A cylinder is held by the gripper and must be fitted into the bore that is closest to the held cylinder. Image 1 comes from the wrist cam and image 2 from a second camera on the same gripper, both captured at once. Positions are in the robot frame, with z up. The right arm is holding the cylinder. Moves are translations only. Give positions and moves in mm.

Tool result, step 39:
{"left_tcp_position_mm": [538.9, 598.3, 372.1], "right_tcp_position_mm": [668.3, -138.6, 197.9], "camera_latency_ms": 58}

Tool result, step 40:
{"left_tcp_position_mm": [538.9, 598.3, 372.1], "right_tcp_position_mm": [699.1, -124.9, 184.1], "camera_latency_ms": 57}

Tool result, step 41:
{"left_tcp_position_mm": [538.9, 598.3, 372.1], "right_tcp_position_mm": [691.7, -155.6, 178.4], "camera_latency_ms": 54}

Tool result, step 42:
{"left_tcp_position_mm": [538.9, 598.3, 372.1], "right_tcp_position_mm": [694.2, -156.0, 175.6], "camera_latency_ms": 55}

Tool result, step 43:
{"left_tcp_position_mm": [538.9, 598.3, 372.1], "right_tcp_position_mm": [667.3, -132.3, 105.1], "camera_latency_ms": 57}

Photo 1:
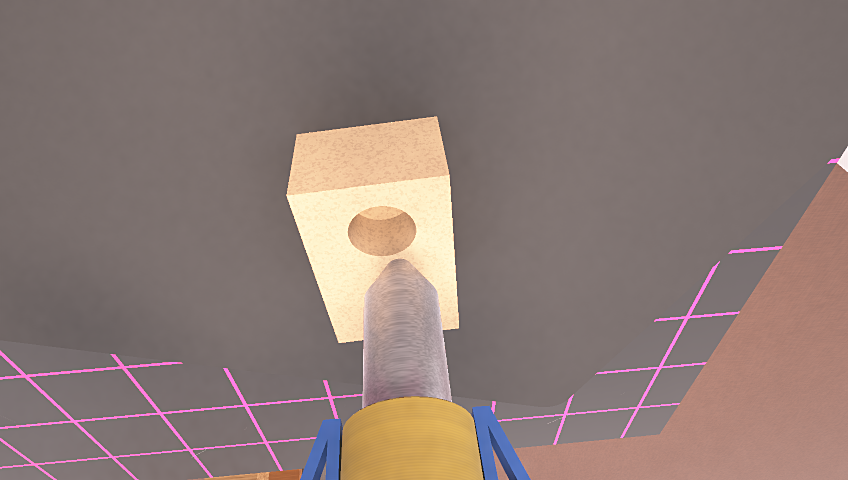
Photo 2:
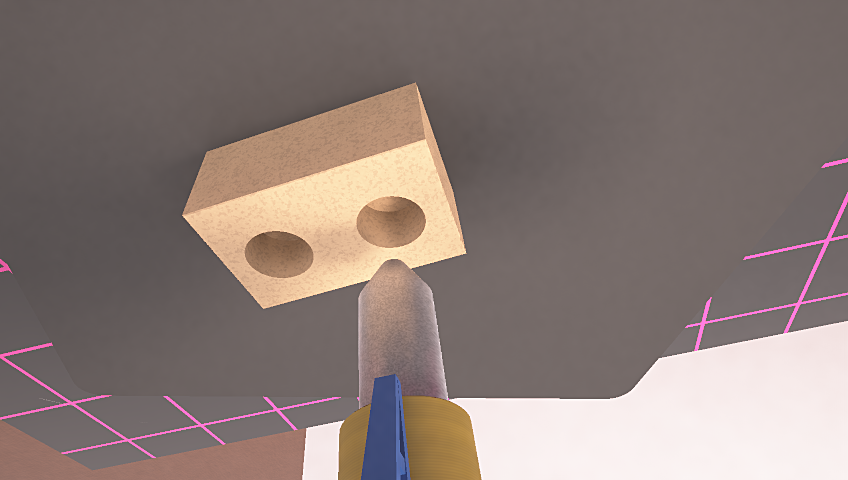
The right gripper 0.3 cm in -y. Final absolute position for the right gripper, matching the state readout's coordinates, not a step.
[667.3, -135.3, 105.1]

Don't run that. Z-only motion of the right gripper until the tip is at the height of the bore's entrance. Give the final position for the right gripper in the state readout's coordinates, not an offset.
[667.3, -132.3, 91.3]
